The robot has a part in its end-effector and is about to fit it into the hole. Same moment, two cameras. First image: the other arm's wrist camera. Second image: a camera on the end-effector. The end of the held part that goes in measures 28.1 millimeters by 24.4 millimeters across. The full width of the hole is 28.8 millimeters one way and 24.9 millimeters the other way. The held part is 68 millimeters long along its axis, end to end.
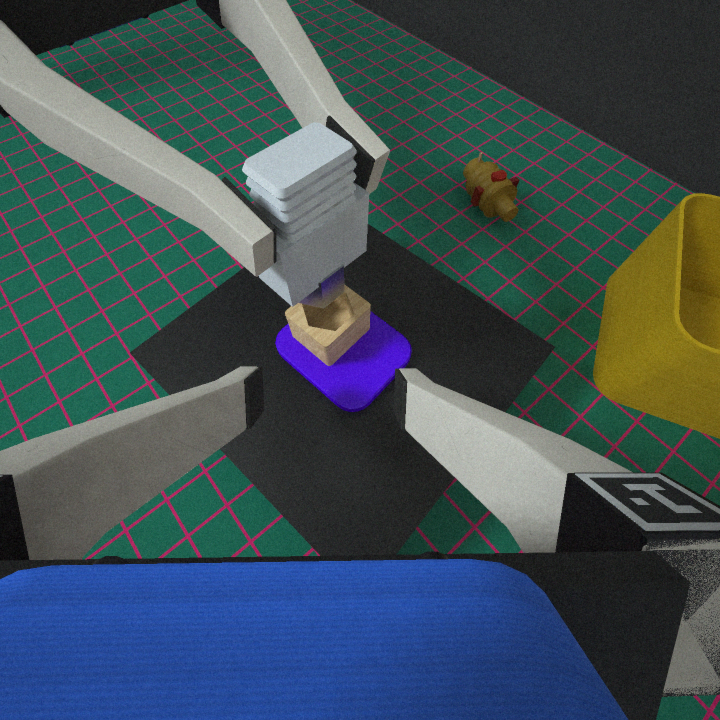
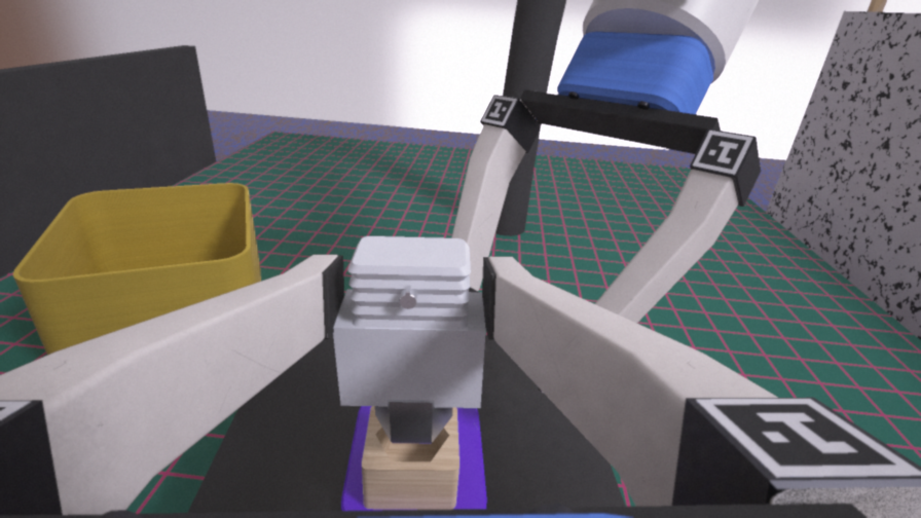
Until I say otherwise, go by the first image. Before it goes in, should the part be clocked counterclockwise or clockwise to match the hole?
counterclockwise
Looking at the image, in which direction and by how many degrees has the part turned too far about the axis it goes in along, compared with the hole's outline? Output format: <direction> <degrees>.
clockwise 2
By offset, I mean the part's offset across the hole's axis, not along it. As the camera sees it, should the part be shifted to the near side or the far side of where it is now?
the near side
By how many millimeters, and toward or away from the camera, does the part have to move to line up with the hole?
4 mm toward the camera.
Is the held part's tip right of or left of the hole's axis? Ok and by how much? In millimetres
4 mm left
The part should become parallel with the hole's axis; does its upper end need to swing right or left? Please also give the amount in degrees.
2° left
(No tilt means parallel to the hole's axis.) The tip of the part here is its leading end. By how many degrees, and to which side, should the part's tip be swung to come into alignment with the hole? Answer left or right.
2 degrees, right
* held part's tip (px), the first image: [317, 287]
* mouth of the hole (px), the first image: [328, 309]
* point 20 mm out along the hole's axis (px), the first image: [324, 284]
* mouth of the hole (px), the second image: [412, 434]
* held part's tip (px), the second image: [414, 418]
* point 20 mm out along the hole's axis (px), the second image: [413, 396]
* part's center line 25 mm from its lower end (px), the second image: [413, 364]
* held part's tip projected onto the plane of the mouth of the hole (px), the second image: [413, 445]
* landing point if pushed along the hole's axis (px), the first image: [320, 304]
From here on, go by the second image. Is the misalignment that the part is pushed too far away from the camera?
No
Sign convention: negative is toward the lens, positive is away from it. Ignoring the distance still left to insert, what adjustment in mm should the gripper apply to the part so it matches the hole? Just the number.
5
